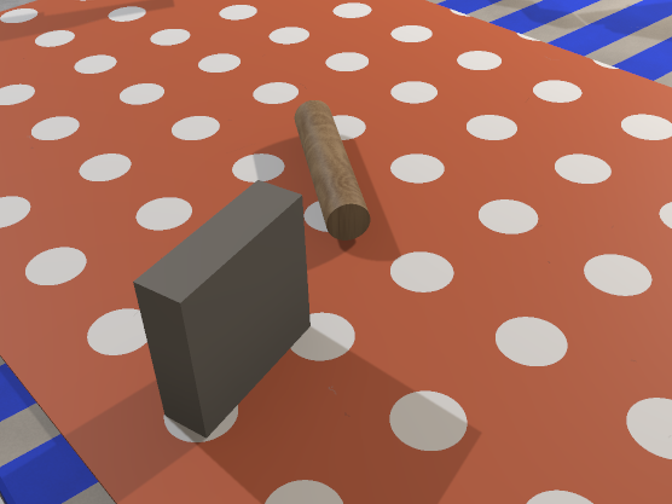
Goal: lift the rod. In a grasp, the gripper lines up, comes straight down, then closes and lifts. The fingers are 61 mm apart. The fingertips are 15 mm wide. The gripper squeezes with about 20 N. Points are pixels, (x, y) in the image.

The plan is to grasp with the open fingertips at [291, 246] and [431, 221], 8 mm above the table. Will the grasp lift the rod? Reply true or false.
false
